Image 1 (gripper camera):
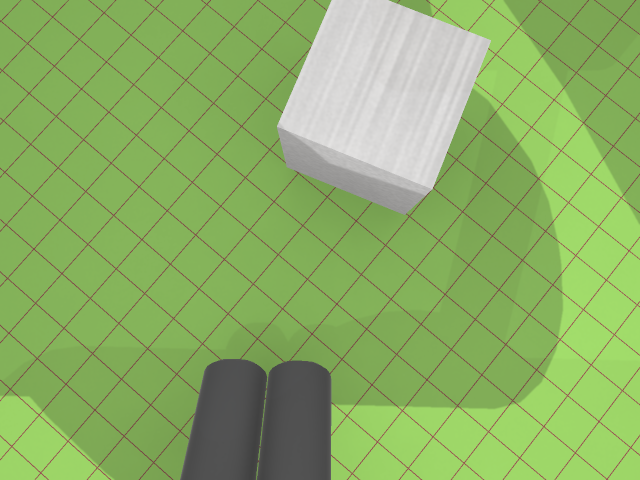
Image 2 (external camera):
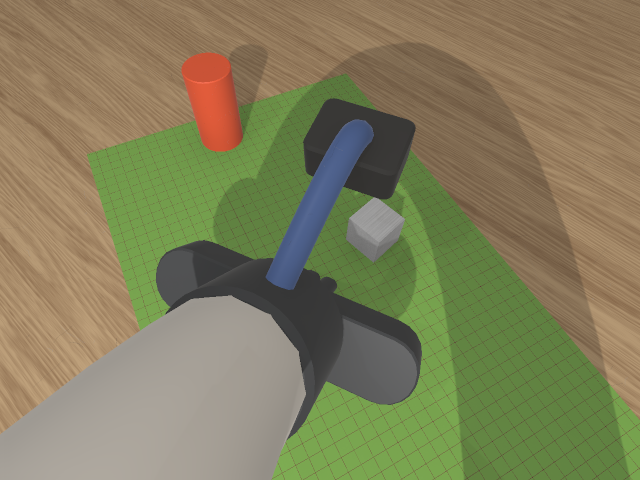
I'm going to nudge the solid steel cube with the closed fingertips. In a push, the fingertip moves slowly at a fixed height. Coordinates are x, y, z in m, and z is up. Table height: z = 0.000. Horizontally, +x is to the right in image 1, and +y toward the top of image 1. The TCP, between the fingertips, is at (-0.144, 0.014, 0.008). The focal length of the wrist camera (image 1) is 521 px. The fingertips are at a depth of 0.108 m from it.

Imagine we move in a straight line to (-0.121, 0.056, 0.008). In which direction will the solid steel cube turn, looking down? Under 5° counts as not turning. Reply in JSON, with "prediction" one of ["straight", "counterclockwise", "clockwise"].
{"prediction": "counterclockwise"}

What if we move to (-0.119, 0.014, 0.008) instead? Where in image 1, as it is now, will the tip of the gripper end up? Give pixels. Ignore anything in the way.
(385, 372)

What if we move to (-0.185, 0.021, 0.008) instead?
(69, 336)
